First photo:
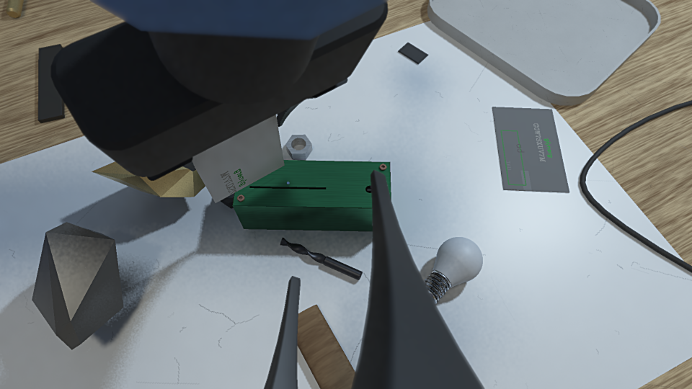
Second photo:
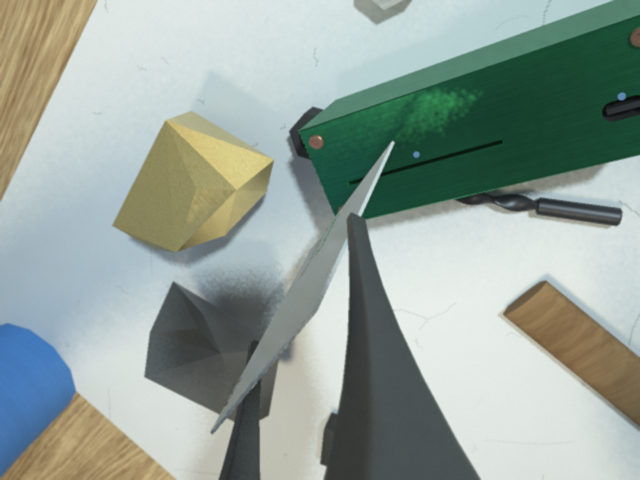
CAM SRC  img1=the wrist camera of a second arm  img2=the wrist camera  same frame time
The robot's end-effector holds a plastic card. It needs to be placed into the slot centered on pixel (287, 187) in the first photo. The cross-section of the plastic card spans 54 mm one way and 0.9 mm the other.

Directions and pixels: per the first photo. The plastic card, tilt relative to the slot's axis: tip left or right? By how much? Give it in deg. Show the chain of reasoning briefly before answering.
Tip at (250, 183)
50 mm back along its center line: (238, 147)
If it were straight, that would be at (235, 142)
The difference has a component of 1.1 px right
At about 1.72 px/mm, that's 1.1 / 1.72 = 0.6 mm
Its rear end leans asin(0.6 / 50) = 1° that way, so its tip points left
Answer: Left, 1 deg

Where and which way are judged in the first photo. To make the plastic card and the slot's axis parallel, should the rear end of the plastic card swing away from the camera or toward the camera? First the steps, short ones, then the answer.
If it were straight, the plastic card would be seen about 31° from end-on
It's seen about 26° from end-on
Its rear end leans 31 - 26 = 5° toward the camera, so its tip points away from the camera
Answer: Away

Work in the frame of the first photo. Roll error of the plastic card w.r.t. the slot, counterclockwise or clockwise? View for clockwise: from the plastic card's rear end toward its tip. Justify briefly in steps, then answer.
Across its tip, its midline runs from (217, 201) to (282, 165)
Matched to the slot, that would run from (213, 182) to (287, 184)
So it's rolled about 35° counterclockwise
Answer: Counterclockwise

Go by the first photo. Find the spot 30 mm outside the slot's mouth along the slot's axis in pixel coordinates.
(283, 165)

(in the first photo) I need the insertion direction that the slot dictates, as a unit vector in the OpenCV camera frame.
[-0.01, 0.46, 0.89]

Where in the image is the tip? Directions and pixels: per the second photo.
(349, 200)

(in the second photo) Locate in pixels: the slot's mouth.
(420, 164)

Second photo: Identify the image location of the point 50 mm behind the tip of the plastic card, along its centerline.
(305, 285)

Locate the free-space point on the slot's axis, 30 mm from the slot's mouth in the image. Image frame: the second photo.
(399, 201)

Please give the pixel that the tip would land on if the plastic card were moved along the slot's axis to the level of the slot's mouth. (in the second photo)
(357, 189)

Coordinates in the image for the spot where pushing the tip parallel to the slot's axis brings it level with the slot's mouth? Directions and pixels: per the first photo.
(252, 190)
